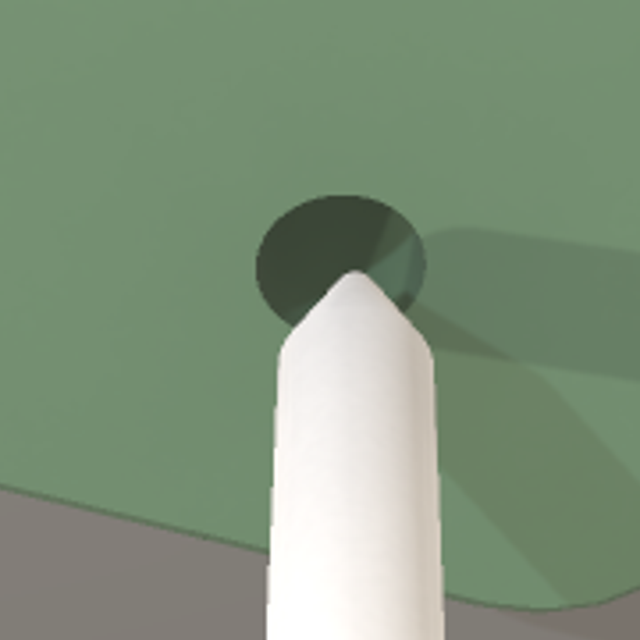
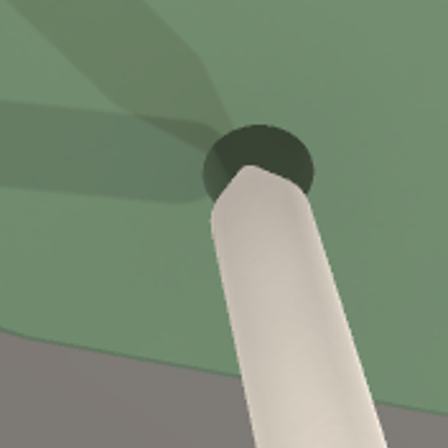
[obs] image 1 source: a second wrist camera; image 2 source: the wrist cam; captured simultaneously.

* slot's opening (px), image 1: (340, 267)
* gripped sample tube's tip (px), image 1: (355, 287)
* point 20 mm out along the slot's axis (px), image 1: (367, 470)
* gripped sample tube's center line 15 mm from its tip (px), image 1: (355, 453)
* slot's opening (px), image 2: (258, 173)
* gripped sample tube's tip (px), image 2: (249, 176)
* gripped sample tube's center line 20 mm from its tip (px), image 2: (282, 300)
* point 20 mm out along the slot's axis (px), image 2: (273, 313)
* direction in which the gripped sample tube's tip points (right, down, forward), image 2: [-0.08, -0.28, 0.96]
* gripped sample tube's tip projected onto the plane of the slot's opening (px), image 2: (248, 168)
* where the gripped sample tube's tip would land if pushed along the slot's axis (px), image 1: (354, 275)

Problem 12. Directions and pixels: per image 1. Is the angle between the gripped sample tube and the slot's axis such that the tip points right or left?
right

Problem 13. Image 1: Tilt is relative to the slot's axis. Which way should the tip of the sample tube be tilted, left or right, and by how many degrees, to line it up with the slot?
Left, 4.7 degrees

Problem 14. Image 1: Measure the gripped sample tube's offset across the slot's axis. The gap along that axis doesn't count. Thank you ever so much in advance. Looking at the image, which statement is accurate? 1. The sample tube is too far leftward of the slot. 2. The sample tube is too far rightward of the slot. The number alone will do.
2

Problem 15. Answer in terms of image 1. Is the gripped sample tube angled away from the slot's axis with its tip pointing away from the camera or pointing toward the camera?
toward

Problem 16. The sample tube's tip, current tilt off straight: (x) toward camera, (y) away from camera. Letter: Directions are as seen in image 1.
x

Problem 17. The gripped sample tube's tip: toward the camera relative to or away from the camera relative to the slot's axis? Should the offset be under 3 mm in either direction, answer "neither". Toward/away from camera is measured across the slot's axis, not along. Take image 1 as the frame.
neither

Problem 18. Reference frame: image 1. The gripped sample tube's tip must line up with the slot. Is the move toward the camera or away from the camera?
toward

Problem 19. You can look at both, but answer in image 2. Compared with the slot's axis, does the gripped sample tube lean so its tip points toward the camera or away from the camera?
away
